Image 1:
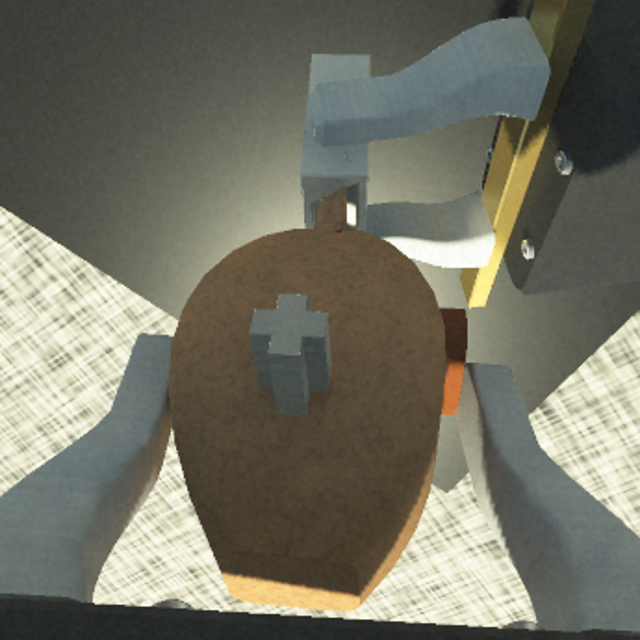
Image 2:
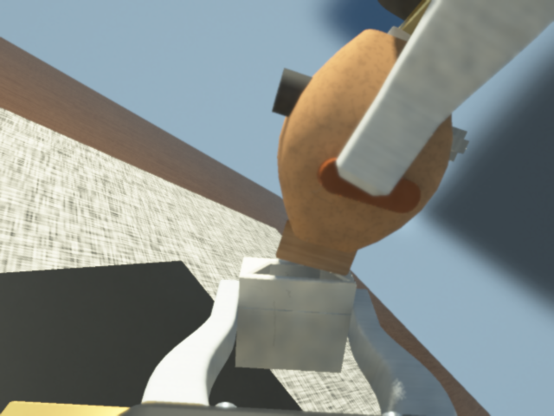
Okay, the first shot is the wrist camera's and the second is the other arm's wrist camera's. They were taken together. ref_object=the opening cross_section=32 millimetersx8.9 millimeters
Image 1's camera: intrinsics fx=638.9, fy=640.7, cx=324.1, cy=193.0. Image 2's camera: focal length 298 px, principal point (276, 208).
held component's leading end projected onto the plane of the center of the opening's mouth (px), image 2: (309, 270)
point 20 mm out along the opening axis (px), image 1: (330, 308)
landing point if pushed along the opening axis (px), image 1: (335, 218)
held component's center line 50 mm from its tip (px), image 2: (362, 119)
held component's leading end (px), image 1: (334, 228)

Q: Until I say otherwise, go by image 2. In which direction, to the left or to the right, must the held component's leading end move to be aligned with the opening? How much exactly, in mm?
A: left, 4.2 mm

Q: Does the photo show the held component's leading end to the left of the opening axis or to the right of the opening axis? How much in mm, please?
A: right, 4.2 mm

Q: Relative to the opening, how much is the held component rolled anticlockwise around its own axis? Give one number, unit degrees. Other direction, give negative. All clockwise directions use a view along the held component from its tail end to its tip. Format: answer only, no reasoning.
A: 2
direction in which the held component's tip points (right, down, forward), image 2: [-0.29, 0.92, 0.25]
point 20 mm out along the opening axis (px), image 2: (302, 215)

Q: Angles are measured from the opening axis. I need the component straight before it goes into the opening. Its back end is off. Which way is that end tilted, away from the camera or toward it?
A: Away from the camera.

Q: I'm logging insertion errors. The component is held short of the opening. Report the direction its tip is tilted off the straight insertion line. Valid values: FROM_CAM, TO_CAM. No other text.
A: TO_CAM
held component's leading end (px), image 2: (310, 263)
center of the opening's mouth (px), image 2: (296, 269)
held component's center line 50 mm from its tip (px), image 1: (307, 442)

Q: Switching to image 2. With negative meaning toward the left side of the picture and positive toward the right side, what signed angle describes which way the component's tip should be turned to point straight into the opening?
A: +12°

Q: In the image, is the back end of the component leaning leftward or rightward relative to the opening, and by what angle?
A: Rightward, 12°
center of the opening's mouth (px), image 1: (335, 229)

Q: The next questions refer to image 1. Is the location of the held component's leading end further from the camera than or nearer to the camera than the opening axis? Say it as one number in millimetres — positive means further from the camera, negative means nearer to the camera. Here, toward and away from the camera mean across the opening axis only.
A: -4.3

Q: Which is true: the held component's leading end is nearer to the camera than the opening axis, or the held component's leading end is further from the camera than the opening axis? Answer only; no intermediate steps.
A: nearer
